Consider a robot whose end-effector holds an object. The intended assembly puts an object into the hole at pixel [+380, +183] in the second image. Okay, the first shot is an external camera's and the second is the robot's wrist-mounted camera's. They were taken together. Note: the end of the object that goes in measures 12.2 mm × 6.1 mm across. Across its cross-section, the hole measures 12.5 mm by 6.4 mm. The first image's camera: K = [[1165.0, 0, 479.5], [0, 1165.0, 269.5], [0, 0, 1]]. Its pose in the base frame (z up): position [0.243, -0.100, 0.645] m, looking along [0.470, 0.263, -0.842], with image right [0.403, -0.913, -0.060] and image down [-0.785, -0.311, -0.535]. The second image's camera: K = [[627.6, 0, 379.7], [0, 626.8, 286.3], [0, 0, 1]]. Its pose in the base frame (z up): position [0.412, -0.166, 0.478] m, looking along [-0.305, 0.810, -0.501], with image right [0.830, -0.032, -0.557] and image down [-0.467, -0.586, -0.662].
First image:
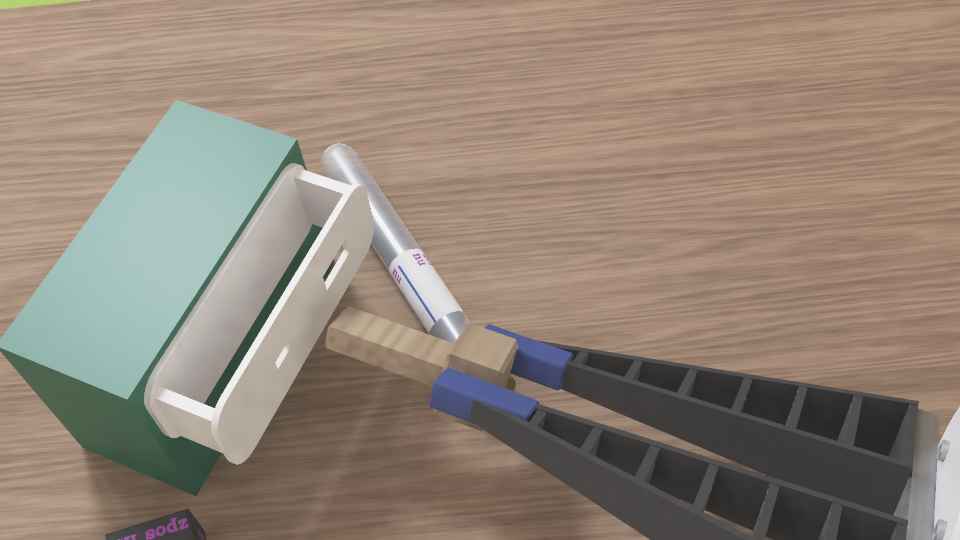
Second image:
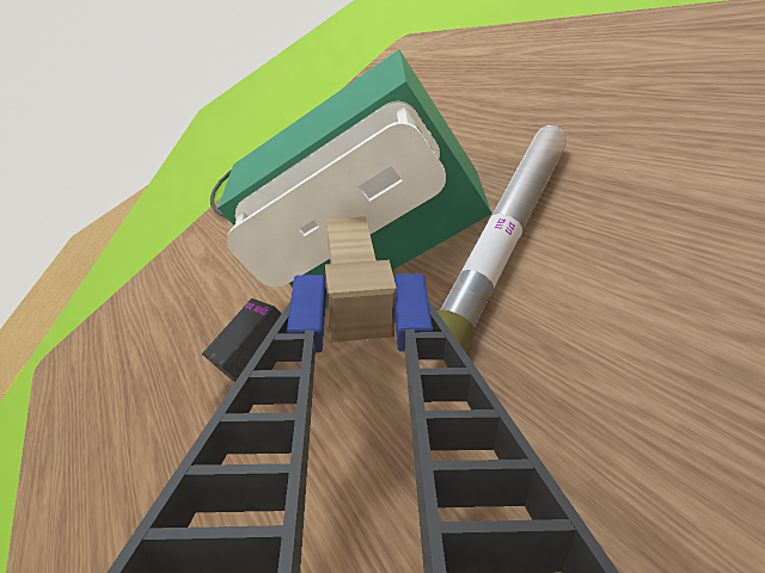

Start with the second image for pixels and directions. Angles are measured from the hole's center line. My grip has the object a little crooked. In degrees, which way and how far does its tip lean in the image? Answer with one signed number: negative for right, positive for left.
6°

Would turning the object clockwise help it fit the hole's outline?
No.

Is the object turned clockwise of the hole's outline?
Yes.

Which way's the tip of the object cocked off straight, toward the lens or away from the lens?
Toward

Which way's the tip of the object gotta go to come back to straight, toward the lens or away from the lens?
Away

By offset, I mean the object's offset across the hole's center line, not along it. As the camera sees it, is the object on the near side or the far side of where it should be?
the far side

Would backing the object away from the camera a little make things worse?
Yes
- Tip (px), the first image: [334, 325]
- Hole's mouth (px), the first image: [336, 264]
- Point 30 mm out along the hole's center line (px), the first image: [444, 302]
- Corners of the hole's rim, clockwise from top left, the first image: [345, 237], [349, 251], [327, 290], [322, 277]
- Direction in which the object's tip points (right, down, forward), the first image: [-0.94, -0.32, 0.14]
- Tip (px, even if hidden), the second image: [345, 224]
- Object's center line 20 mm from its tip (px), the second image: [352, 262]
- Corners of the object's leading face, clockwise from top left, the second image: [328, 219], [362, 217], [362, 229], [329, 231]
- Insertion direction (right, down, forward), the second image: [-0.03, -0.59, 0.81]
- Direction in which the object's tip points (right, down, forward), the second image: [-0.14, -0.63, 0.77]
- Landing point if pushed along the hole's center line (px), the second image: [346, 213]
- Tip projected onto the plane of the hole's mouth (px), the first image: [310, 316]

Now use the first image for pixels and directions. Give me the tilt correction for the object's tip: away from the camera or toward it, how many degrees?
Away from the camera, 7°
